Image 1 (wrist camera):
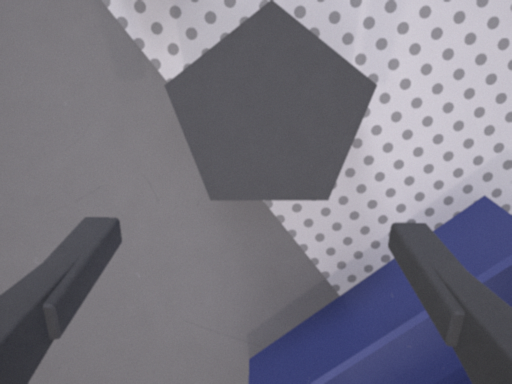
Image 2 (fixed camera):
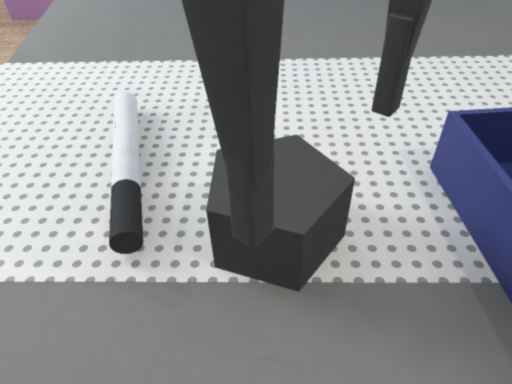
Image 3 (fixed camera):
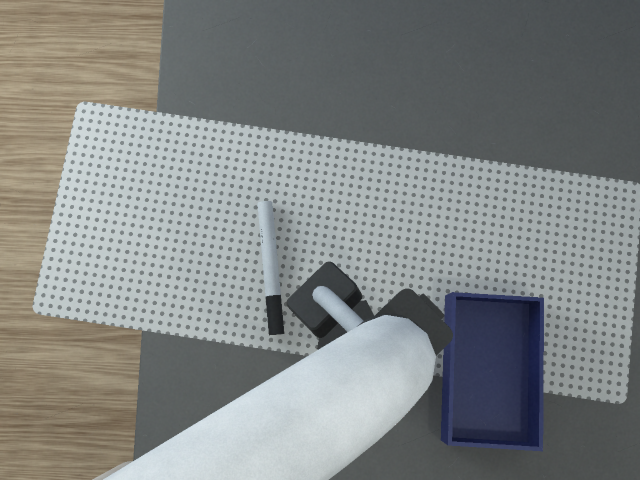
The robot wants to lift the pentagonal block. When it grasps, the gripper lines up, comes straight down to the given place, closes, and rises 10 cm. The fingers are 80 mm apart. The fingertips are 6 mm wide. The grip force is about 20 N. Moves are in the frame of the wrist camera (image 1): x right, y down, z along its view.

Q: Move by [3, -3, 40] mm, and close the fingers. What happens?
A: The fingers miss it, and close on air.

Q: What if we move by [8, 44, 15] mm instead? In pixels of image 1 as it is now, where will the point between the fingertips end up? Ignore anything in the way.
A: [278, 359]

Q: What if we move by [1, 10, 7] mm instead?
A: [257, 263]

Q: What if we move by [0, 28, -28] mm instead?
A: [254, 369]
